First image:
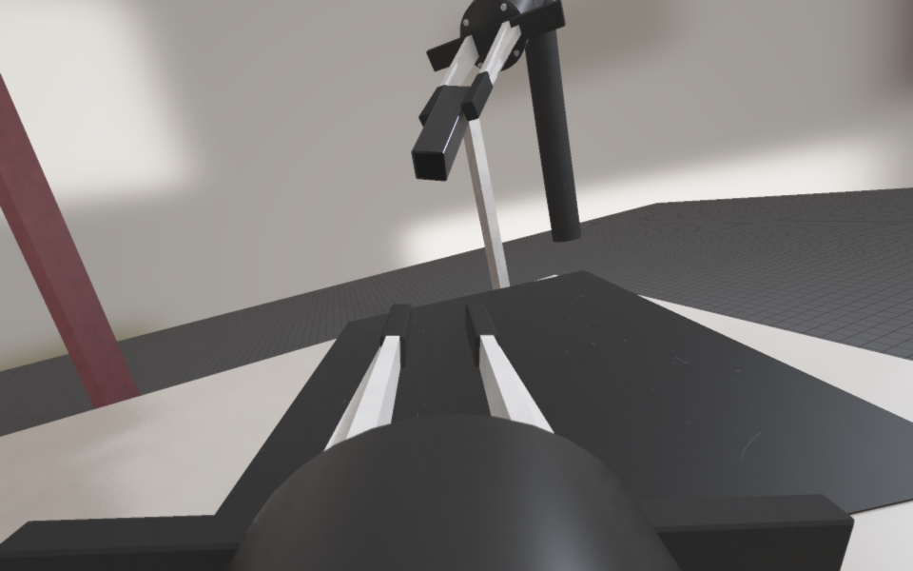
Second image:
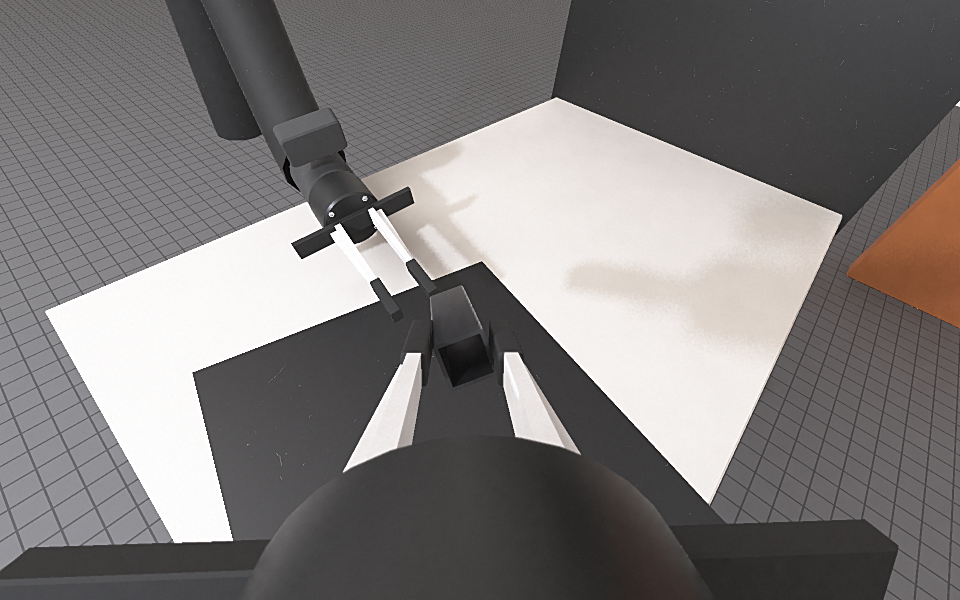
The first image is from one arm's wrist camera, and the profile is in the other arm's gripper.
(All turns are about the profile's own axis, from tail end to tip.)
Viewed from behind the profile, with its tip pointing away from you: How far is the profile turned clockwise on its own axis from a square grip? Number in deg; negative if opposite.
-20

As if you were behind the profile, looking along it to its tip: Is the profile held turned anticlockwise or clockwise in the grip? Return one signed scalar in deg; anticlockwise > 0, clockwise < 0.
20

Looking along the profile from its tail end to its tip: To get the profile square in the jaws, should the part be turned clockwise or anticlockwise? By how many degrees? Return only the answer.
20° clockwise

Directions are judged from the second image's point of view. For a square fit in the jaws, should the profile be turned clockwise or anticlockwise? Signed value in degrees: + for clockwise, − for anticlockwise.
20
